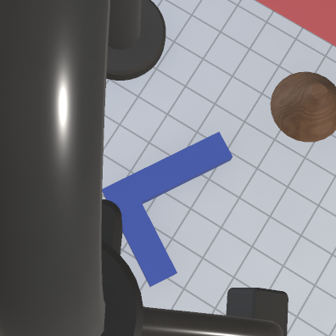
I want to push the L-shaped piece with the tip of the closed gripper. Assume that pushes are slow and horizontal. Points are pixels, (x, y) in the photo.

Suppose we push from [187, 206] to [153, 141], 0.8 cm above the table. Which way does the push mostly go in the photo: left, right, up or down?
up

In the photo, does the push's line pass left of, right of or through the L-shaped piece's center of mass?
Right of it

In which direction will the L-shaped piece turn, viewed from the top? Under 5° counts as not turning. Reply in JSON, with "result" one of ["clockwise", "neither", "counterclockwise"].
{"result": "counterclockwise"}
